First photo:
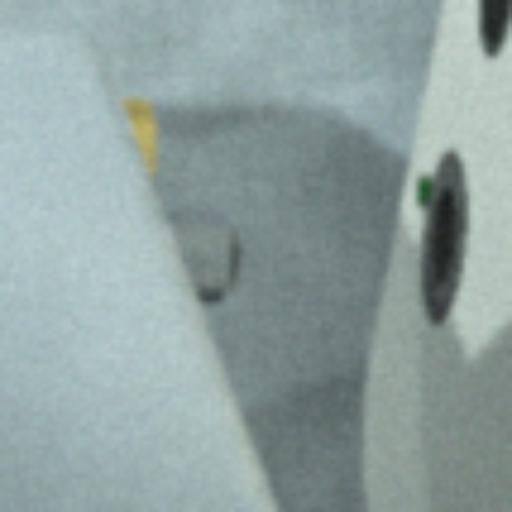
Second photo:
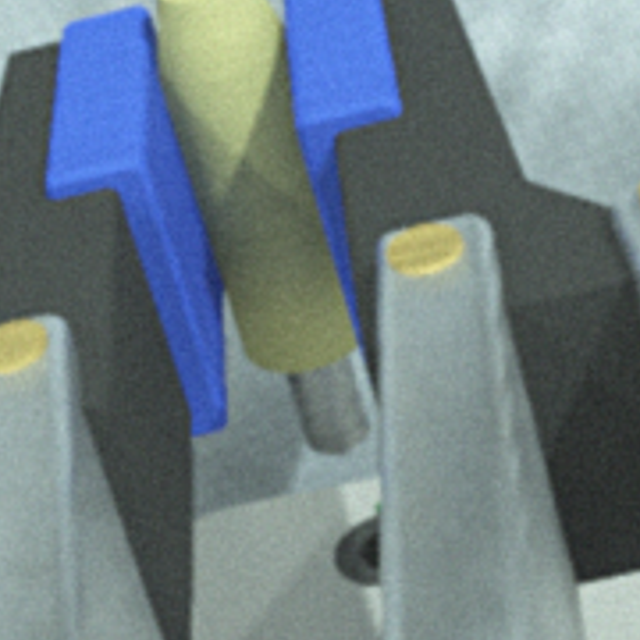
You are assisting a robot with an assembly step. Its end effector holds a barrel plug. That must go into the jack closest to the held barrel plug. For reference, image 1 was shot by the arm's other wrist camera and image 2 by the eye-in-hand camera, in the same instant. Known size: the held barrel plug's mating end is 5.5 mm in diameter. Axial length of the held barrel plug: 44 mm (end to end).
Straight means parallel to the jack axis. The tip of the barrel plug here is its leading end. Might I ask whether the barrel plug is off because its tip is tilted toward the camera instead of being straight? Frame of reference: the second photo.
No
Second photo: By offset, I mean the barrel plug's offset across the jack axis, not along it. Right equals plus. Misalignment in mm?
-2 mm
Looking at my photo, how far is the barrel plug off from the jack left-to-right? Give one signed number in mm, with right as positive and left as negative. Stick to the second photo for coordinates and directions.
-2 mm
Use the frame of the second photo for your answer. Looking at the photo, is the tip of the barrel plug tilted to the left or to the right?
To the right.
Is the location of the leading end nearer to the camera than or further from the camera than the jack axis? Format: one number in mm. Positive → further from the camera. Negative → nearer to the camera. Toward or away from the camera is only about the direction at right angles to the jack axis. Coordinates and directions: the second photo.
-1
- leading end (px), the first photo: [233, 256]
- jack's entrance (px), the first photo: [444, 237]
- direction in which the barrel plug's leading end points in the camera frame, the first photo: [1.00, 0.05, 0.02]
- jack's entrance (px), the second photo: [393, 548]
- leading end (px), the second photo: [340, 440]
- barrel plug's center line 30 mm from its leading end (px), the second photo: [247, 132]
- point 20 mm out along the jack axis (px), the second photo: [344, 346]
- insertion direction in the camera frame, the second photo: [0.23, 0.92, 0.32]
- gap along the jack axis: 12 mm
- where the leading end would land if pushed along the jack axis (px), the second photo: [369, 561]
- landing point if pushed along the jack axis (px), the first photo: [441, 279]
